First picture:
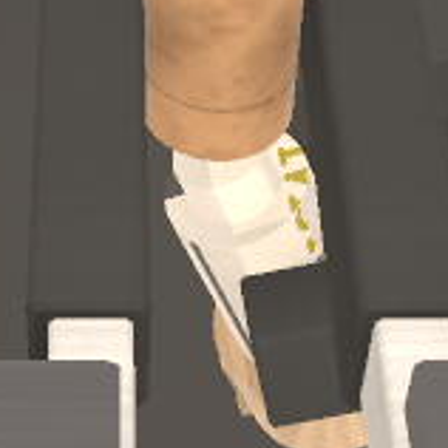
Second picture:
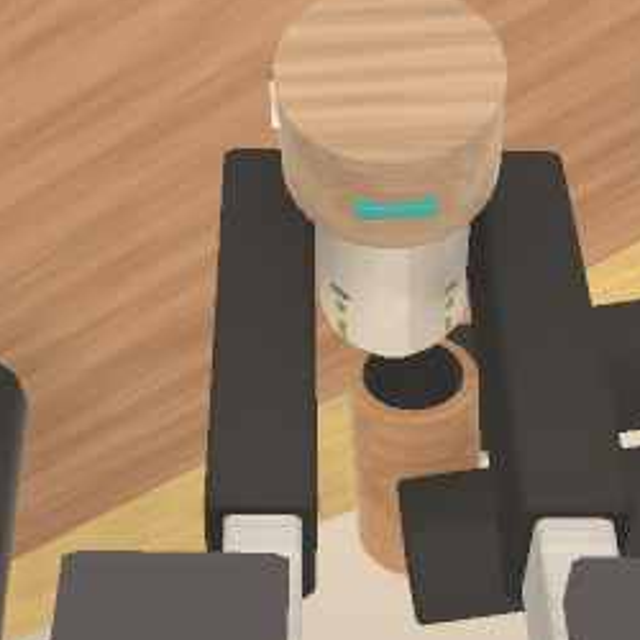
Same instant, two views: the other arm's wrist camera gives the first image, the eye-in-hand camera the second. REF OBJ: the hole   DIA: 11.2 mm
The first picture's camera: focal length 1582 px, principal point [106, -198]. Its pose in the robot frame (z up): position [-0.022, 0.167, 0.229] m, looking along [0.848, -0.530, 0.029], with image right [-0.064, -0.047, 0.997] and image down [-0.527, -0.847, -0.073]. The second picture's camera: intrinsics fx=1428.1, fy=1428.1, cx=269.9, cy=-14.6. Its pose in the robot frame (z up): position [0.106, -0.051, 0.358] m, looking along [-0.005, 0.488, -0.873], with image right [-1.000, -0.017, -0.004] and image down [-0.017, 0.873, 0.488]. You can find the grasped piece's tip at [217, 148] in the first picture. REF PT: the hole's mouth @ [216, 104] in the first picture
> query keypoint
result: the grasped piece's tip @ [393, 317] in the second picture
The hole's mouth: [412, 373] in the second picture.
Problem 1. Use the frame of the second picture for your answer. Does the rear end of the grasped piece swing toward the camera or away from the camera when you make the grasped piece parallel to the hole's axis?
Away

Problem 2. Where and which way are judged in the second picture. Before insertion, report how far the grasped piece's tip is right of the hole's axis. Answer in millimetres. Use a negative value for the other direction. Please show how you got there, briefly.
Tip at [393, 317], hole at [412, 373]
Gap along the axis ≈ 8.6 mm
Pushed straight in, it lands at [396, 379]
Its miss has a component of 16.7 px left
Scale that way ≈ 9.12 px/mm
Offset = 16.7 / 9.12 = 1.8 mm
Final answer: -1.8

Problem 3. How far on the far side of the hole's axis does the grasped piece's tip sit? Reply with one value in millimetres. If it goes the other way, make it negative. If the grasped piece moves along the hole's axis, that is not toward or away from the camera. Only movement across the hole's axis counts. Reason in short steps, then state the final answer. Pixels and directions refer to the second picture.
The second picture: tip at [393, 317], hole at [412, 373]
The first picture: tip at [217, 148], hole at [216, 104]
Let g be the gap along the axis, d the offset away from the second picture's camera, and s the offset to the right in the second picture
s ≈ -1.8 mm
In the second picture it looks 5.8 mm out along the axis: 0.74 g + 0.68 d + 0.01 s = 5.8
In the first picture it looks 0.4 mm across the axis (right is positive): -0.98 d + 0.21 s = 0.4
Solving: g = 8.6 mm, d = -0.8 mm
Final answer: -0.8

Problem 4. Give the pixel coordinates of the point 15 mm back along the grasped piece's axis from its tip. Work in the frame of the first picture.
[261, 235]

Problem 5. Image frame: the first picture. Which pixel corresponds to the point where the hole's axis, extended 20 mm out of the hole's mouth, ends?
[208, 237]

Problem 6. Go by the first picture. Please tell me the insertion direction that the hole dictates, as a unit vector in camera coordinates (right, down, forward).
[0.00, -0.80, -0.61]

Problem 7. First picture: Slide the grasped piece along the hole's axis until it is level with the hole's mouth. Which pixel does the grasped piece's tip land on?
[221, 89]
